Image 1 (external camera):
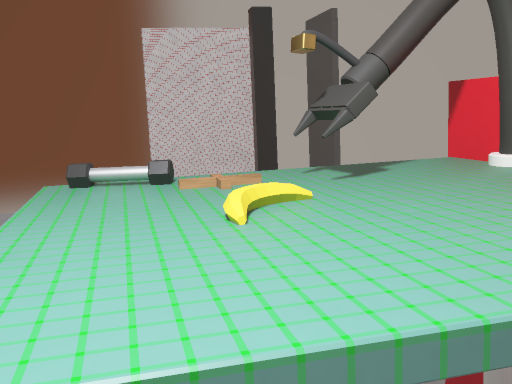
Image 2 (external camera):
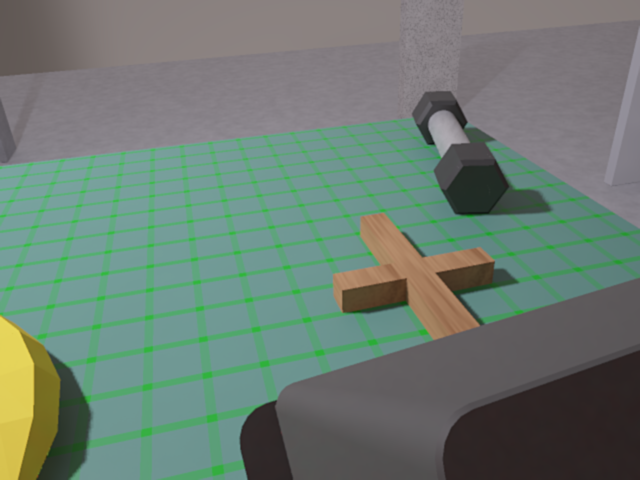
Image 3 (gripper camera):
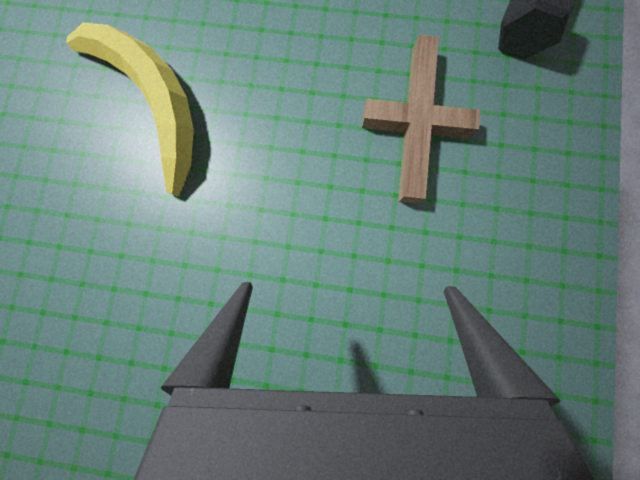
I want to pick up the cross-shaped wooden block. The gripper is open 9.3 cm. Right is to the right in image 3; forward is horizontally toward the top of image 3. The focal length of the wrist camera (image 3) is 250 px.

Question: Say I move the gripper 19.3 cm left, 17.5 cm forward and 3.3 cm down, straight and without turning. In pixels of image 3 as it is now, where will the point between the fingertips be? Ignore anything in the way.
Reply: (68, 33)

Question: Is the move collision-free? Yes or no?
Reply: Yes

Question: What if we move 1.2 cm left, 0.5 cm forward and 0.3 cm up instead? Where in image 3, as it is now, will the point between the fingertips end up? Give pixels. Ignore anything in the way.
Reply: (322, 277)

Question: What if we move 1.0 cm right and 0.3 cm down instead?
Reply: (367, 286)

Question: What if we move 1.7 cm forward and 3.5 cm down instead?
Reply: (342, 255)

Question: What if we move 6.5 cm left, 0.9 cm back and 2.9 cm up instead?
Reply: (180, 317)
